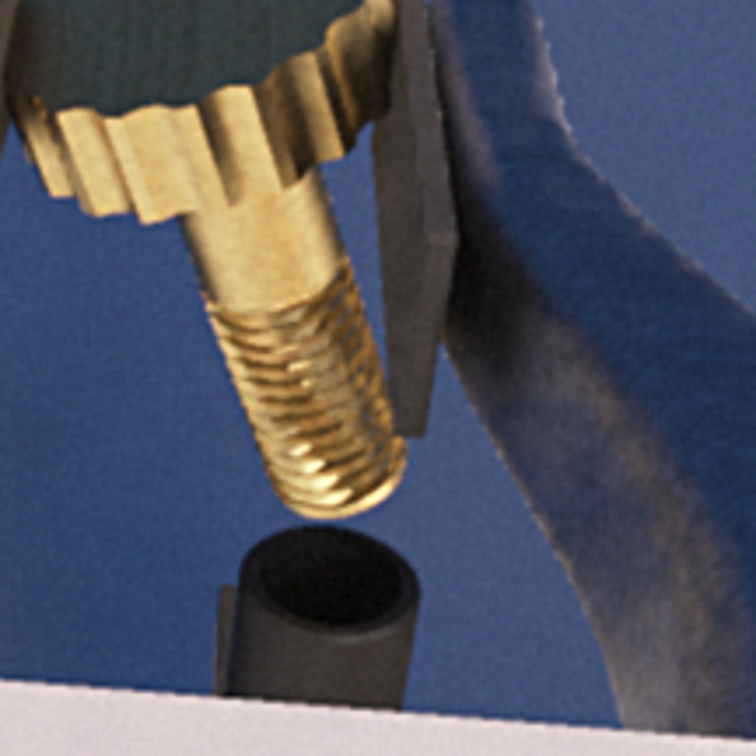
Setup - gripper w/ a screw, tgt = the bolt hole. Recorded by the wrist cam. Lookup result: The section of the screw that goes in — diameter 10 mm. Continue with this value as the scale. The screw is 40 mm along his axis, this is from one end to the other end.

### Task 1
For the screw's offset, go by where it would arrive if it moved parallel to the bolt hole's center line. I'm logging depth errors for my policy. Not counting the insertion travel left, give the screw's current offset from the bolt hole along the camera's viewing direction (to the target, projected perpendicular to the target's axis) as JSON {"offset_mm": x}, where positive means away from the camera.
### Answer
{"offset_mm": 1.5}
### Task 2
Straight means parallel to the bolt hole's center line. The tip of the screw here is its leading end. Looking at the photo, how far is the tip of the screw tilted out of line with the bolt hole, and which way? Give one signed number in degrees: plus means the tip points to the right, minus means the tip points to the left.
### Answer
19.1°
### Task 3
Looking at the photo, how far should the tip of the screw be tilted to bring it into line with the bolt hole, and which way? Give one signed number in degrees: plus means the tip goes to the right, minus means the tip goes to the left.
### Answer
-19.1°
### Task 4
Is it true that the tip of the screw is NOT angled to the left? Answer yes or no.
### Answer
yes
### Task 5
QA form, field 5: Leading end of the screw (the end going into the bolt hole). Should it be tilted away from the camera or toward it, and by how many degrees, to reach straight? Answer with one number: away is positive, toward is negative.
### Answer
-10.7°
